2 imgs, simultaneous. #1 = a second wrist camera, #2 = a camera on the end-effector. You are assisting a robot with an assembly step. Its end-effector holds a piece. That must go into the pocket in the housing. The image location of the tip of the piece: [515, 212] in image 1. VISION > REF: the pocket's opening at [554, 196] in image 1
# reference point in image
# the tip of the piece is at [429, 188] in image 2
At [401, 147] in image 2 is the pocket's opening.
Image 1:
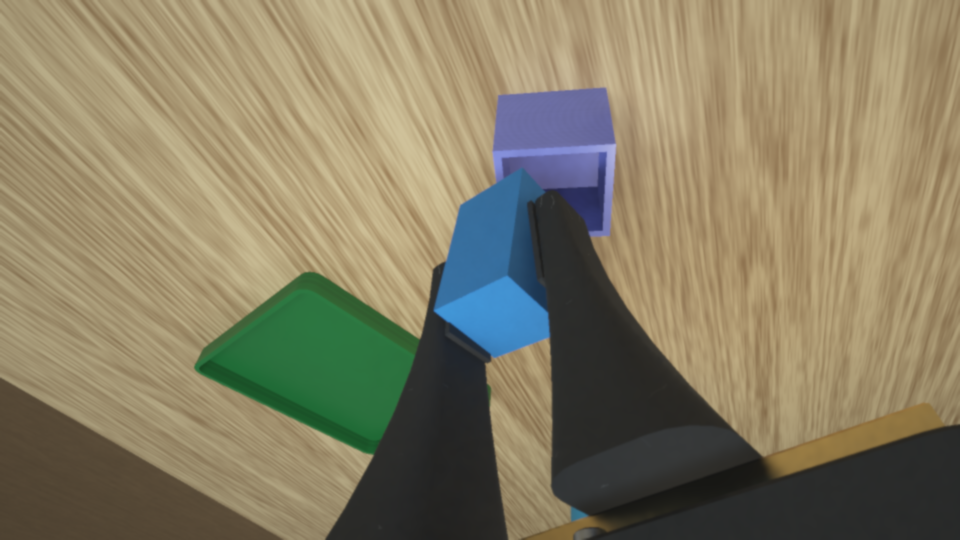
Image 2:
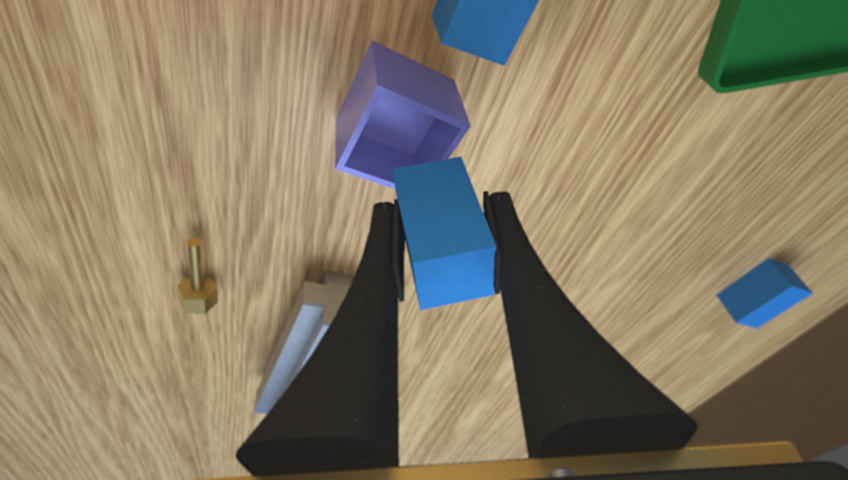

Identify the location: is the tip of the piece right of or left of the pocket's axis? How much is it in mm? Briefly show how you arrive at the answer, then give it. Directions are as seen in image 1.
Tip at [515, 212], pocket at [554, 196]
Gap along the axis ≈ 11.7 mm
Pushed straight in, it lands at [516, 187]
Its miss has a component of 38.1 px left
Scale that way ≈ 3.36 px/mm
Offset = 38.1 / 3.36 = 11.3 mm
So: left, 11.3 mm
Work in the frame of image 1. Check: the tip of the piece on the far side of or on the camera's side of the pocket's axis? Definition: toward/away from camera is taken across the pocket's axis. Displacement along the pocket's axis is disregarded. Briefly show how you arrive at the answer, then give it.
Image 1: tip at [515, 212], pocket at [554, 196]
Image 2: tip at [429, 188], pocket at [401, 147]
Let g be the gap along the axis, d the offset away from image 1's camera, and s the offset to the right in image 1
s ≈ -11.3 mm
In image 1 it looks 4.1 mm out along the axis: 0.62 g + 0.78 d + 0.04 s = 4.1
In image 2 it looks 14.7 mm out along the axis: 0.58 g - 0.65 d - 0.5 s = 14.7
Solving: g = 11.7 mm, d = -3.5 mm
So: camera's side
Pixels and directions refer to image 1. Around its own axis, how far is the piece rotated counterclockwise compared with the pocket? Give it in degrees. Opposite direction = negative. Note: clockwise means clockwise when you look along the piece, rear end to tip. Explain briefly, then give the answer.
Across its tip, its midline runs from [485, 229] to [547, 194]
Matched to the pocket, that would run from [476, 212] to [555, 212]
So it's rolled about 34° counterclockwise
So: +34
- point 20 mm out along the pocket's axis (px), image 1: [556, 241]
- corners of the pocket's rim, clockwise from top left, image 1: [501, 157], [607, 151], [602, 230], [509, 234]
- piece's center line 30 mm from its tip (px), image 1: [504, 292]
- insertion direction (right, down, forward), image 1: [0.07, -0.73, 0.68]
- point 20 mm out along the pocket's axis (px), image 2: [408, 185]
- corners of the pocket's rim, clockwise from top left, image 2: [380, 94], [461, 128], [419, 192], [343, 166]
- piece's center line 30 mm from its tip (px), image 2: [448, 256]
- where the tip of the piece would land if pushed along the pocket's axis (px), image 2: [424, 167]
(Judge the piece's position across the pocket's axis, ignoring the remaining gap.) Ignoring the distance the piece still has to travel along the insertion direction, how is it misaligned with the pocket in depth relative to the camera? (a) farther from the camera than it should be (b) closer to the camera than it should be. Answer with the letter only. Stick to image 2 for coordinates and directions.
a
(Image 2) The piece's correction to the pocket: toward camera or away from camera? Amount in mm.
Toward camera, 9.9 mm.
